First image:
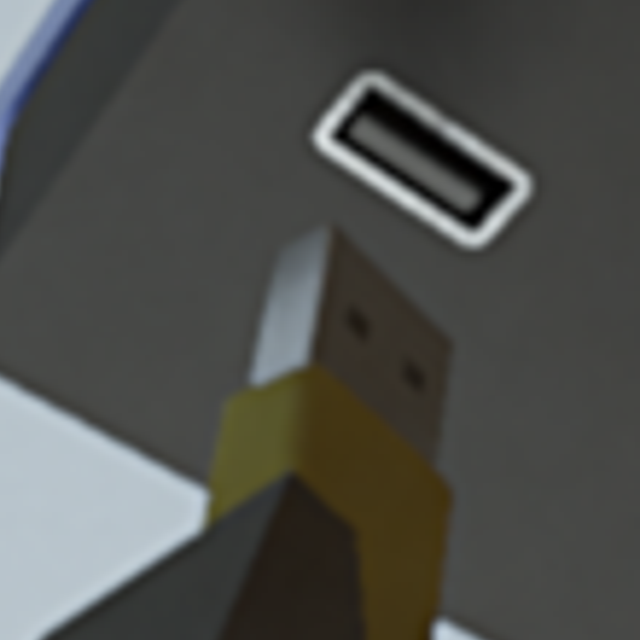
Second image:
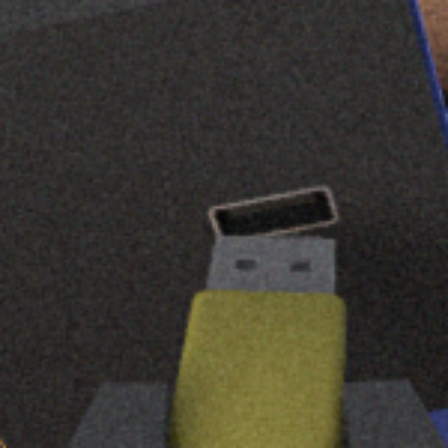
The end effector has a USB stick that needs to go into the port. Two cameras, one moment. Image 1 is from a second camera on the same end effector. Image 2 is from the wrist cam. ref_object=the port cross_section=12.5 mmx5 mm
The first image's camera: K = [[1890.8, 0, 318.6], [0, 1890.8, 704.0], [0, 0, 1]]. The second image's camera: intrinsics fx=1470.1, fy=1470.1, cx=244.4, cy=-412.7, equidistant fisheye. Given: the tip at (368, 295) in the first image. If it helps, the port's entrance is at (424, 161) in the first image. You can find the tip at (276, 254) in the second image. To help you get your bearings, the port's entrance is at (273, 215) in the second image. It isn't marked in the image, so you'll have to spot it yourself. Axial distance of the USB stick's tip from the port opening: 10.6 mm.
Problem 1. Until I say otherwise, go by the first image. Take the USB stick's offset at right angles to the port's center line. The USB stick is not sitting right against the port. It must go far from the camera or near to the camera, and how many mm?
Near to the camera, by 2.7 mm.

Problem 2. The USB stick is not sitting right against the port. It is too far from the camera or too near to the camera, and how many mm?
Too far from the camera, by 2.7 mm.

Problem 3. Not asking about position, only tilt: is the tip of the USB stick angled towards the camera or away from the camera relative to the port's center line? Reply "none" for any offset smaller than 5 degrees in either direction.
towards

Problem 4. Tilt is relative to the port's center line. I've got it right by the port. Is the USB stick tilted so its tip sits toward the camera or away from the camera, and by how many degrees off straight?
Tip toward the camera, 11°

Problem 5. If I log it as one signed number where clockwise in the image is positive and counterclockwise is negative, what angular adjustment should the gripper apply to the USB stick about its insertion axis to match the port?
-14°

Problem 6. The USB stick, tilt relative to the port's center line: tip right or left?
right
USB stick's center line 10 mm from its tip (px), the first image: (347, 419)
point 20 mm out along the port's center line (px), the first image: (437, 343)
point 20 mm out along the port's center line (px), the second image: (277, 353)
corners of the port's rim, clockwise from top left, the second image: (211, 210), (325, 188), (335, 219), (223, 241)
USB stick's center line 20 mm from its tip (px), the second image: (263, 370)
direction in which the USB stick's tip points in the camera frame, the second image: [0.07, -0.11, 0.99]
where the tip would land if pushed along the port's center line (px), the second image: (274, 184)
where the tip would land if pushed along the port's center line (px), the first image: (365, 203)
